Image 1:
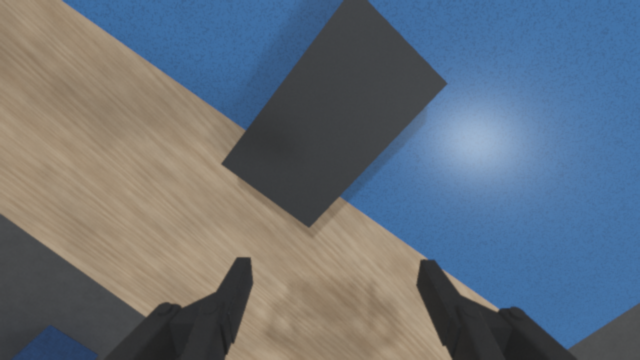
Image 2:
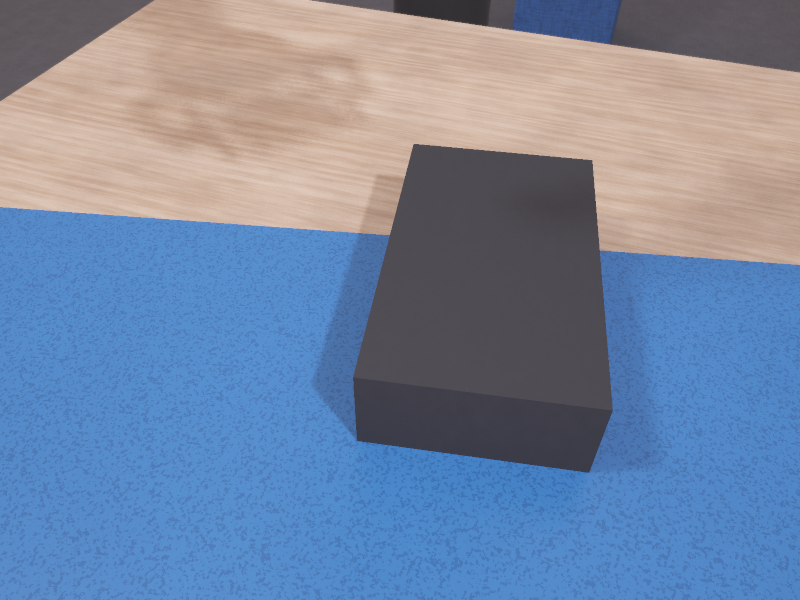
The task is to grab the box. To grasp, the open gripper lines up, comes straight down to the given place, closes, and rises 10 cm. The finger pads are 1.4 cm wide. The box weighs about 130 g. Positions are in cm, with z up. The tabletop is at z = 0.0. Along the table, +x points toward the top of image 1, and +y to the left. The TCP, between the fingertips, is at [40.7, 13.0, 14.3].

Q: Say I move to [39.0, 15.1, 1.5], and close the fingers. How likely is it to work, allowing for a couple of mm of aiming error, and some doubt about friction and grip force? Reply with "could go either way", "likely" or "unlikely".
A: unlikely
